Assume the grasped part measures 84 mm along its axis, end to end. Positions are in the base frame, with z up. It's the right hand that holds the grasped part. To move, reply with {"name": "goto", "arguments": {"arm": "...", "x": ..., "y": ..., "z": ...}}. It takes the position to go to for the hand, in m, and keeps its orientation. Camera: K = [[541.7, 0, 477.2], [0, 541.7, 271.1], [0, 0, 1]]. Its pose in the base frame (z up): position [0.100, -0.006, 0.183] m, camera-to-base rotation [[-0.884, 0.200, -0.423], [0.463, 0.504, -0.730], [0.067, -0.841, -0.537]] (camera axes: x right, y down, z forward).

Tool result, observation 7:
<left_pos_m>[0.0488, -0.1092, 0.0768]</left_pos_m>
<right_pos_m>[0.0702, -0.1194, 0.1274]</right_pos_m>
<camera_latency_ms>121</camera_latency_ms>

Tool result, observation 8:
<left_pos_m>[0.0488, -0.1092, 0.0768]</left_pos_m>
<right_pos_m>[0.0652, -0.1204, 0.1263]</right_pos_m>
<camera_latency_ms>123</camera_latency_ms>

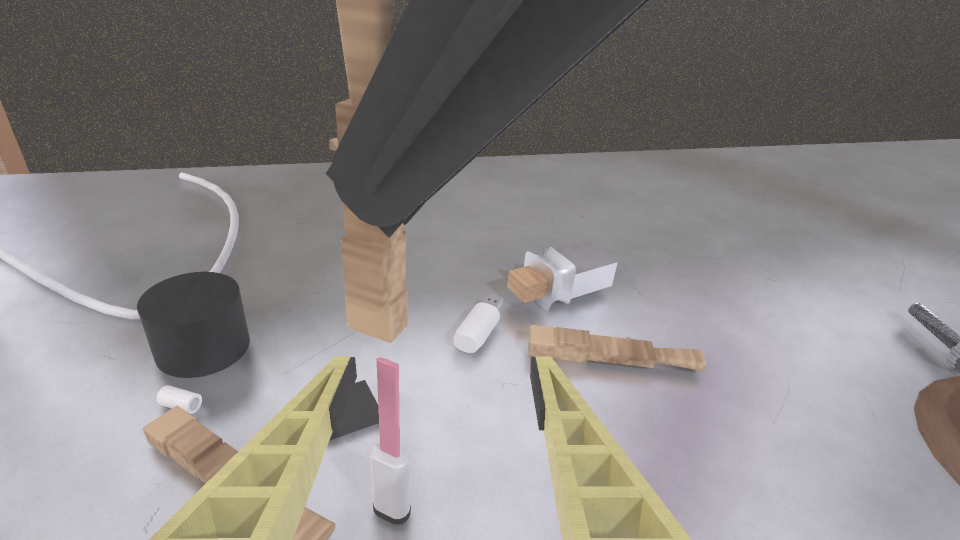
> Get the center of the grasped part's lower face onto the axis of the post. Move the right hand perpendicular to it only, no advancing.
{"name": "goto", "arguments": {"arm": "right", "x": 0.0635, "y": -0.1181, "z": 0.1263}}
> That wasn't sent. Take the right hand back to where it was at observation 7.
{"name": "goto", "arguments": {"arm": "right", "x": 0.0702, "y": -0.1194, "z": 0.1274}}
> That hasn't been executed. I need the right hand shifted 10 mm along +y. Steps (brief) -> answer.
Now at [0.0652, -0.1204, 0.1263]
Move by [0.0000, 0.0100, 0.0000]
x: 0.0652 + 0.0000 = 0.0652
y: -0.1204 + 0.0100 = -0.1104
z: 0.1263 + 0.0000 = 0.1263
So: {"name": "goto", "arguments": {"arm": "right", "x": 0.0652, "y": -0.1104, "z": 0.1263}}
